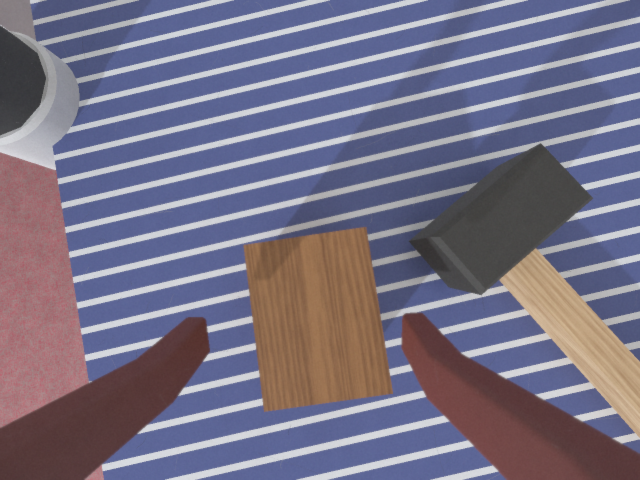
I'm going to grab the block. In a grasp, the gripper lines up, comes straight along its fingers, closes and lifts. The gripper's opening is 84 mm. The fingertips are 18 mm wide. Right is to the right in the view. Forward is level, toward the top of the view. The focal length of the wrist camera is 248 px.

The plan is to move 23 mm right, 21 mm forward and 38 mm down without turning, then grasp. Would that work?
No.
